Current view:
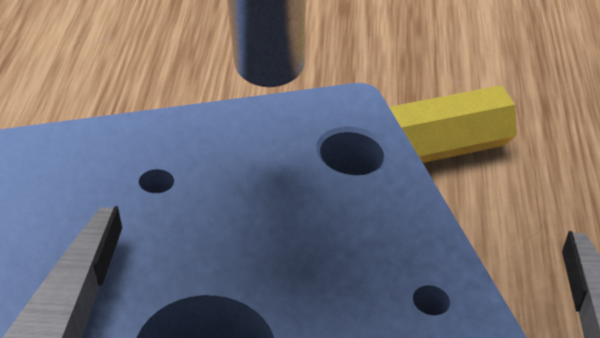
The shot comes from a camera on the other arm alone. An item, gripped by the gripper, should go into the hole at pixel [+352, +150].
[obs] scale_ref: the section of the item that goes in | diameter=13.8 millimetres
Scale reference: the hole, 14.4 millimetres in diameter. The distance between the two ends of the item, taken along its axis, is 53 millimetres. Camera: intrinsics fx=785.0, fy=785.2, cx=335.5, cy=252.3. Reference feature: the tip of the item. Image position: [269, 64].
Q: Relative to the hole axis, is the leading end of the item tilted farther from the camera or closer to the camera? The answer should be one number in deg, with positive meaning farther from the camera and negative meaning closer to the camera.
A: +14

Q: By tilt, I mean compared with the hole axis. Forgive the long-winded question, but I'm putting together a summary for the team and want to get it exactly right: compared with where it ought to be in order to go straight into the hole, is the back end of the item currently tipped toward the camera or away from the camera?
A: Toward

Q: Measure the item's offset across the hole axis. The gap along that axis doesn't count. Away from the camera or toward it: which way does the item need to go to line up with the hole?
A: away

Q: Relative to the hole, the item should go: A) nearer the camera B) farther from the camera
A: B

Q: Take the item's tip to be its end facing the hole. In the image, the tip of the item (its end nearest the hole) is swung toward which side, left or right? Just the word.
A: right

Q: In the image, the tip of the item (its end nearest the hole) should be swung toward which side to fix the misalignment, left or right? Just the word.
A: left

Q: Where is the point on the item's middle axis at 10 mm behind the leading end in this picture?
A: [268, 27]

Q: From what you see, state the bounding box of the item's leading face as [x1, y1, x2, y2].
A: [242, 43, 297, 86]

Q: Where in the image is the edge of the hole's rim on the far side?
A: [353, 129]

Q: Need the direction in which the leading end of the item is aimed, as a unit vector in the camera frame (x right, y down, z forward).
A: [-0.04, 0.46, 0.89]

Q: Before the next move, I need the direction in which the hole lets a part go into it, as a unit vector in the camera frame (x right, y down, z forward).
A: [-0.11, 0.66, 0.75]

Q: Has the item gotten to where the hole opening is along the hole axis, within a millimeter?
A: no

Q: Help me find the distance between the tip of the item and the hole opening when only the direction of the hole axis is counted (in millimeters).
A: 23.0

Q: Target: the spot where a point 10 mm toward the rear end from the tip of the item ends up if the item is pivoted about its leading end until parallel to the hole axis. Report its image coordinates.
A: [272, 19]

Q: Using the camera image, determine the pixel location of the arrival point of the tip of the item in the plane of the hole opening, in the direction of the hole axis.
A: [265, 153]
